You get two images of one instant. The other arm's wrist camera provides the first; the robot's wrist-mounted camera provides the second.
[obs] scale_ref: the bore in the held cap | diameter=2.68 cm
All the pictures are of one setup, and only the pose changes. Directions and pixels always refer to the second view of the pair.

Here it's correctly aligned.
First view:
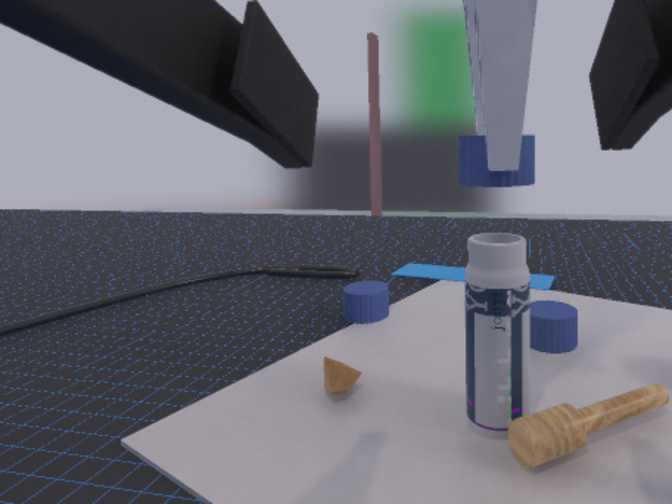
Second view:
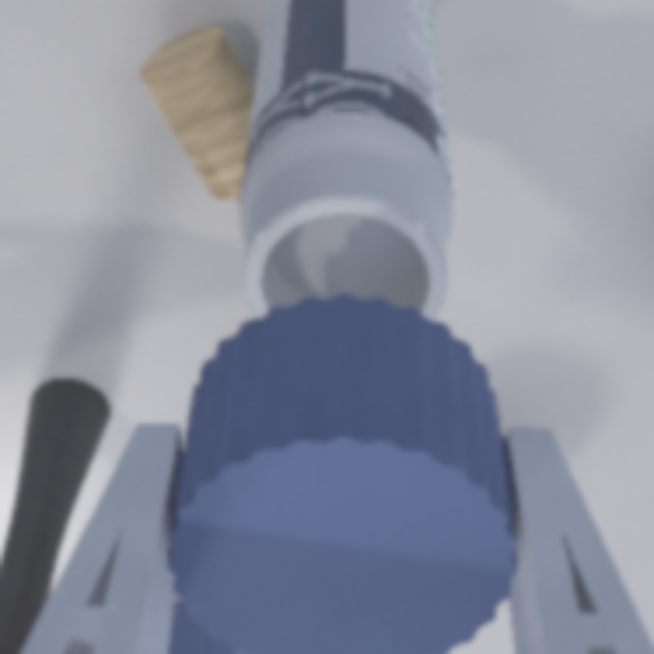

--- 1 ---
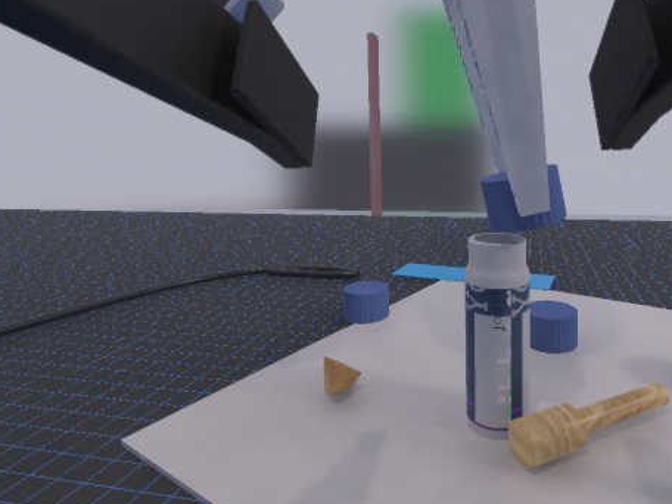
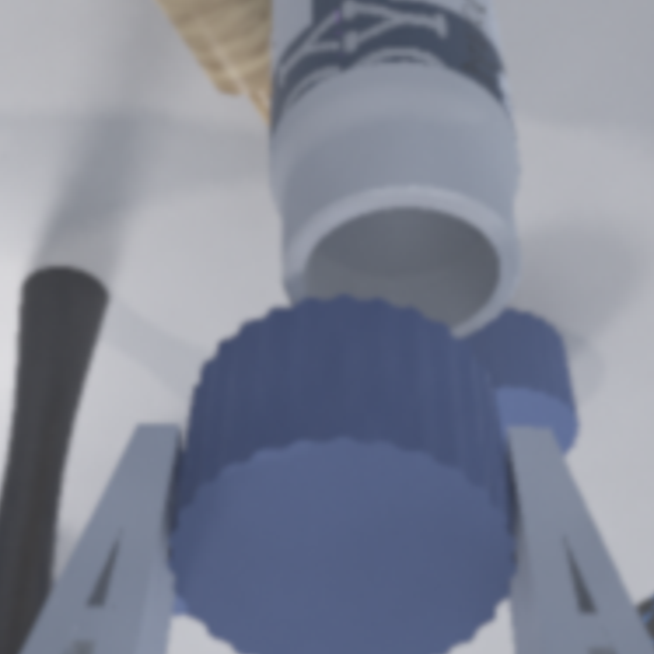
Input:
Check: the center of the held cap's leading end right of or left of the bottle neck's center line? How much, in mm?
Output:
left, 6.7 mm

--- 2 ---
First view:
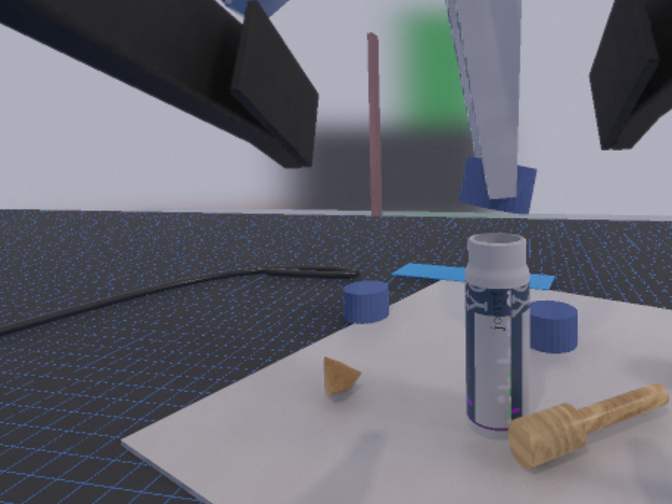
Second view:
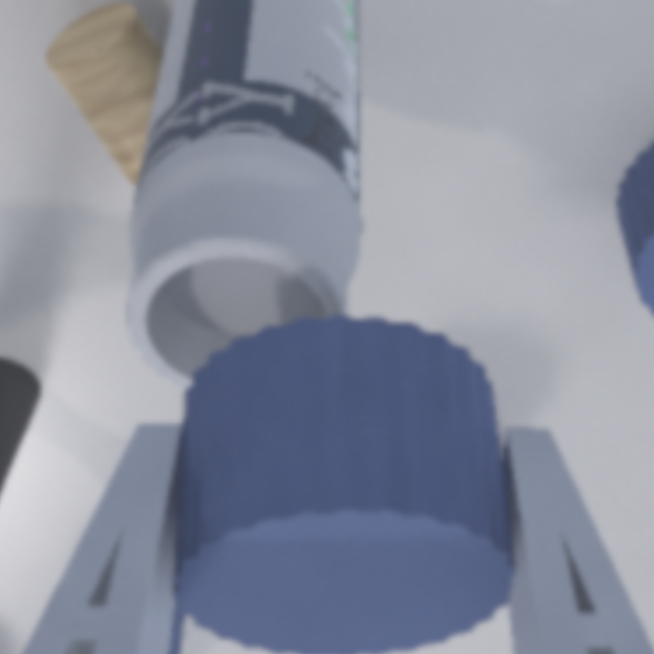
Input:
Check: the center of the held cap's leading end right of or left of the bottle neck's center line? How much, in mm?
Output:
right, 11.4 mm

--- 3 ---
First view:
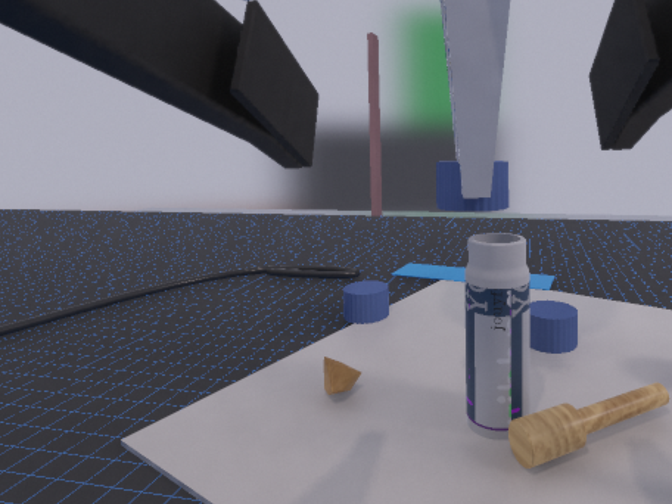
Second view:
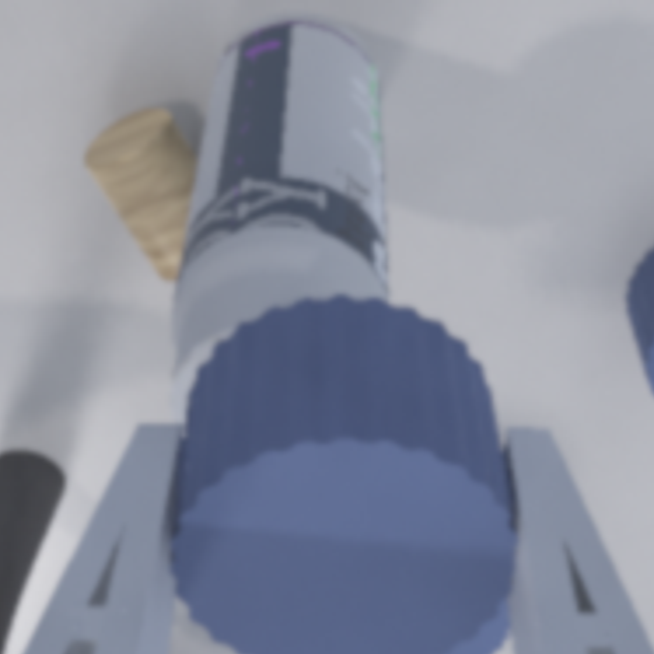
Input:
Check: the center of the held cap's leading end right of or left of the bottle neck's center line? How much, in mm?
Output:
right, 7.3 mm

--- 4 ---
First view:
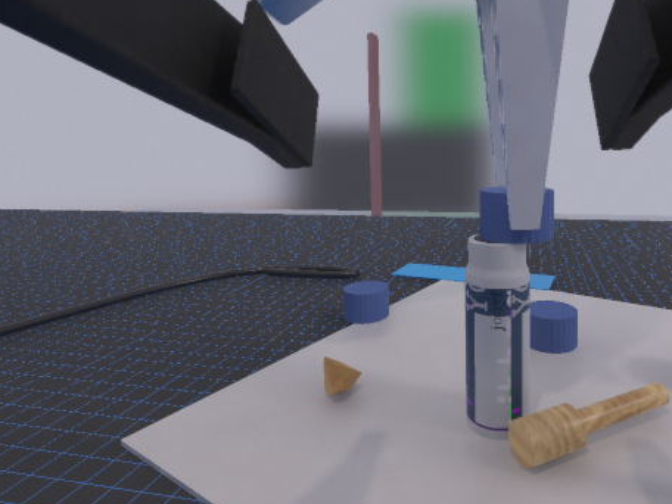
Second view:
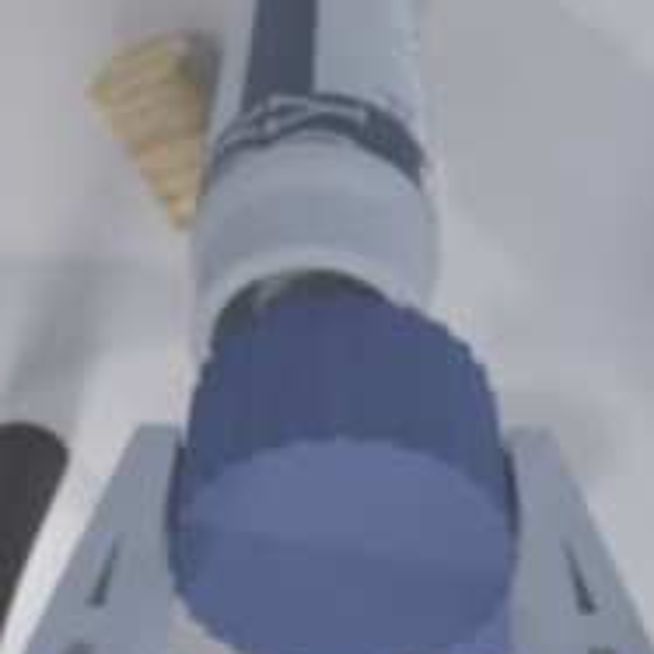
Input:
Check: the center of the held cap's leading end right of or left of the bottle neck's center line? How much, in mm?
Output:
right, 3.6 mm
